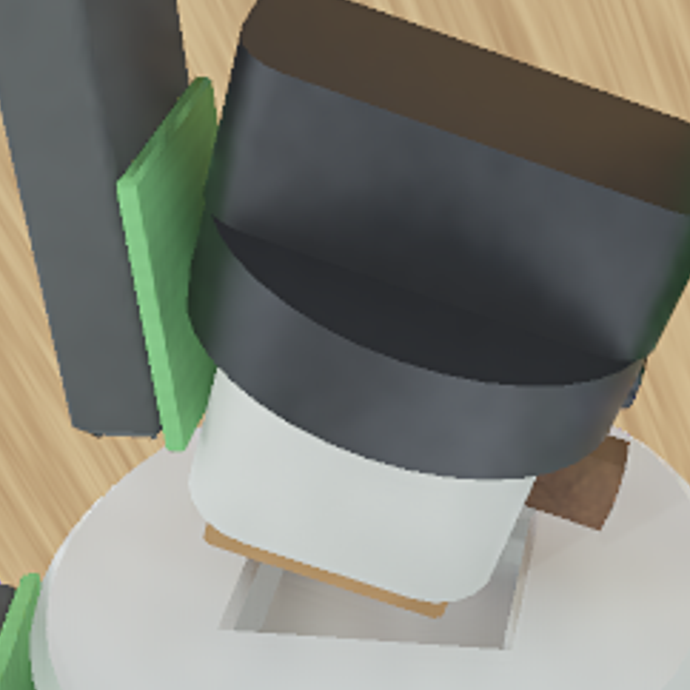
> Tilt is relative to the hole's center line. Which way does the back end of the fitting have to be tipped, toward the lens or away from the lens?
Away from the lens
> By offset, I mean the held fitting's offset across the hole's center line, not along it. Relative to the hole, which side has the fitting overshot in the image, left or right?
Left
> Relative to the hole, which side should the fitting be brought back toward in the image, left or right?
Right
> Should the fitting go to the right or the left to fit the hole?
It should go to the right.
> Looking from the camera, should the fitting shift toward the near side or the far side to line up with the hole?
Near side
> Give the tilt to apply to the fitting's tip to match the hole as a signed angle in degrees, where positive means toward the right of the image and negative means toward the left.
+18°
